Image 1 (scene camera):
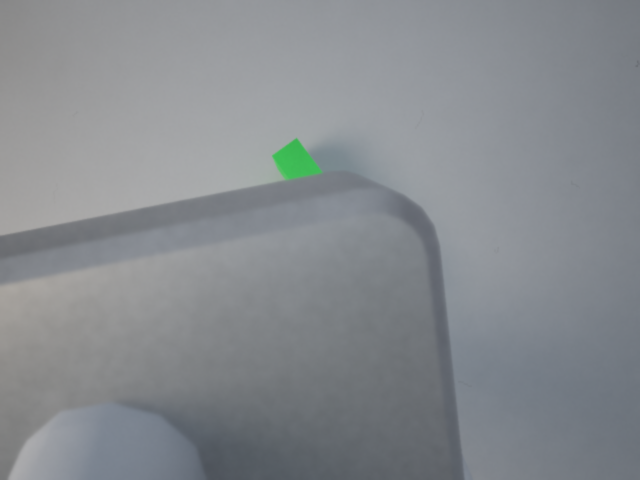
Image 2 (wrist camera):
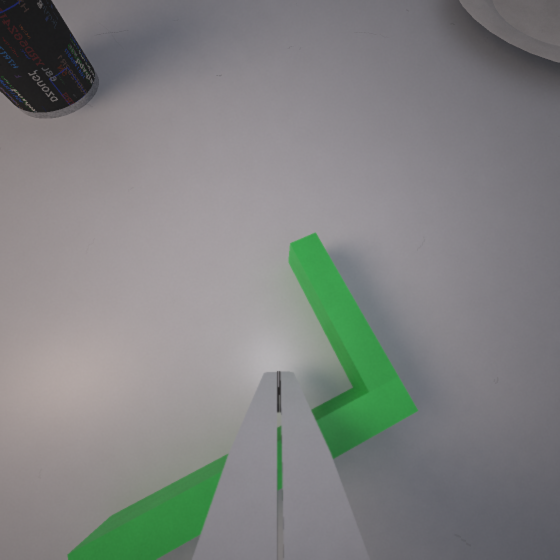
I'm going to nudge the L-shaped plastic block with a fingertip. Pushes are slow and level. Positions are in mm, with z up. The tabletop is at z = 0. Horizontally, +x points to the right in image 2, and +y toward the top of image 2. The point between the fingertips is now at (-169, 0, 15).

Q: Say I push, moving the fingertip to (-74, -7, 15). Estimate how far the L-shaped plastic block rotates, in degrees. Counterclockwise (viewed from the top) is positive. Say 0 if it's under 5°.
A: -15
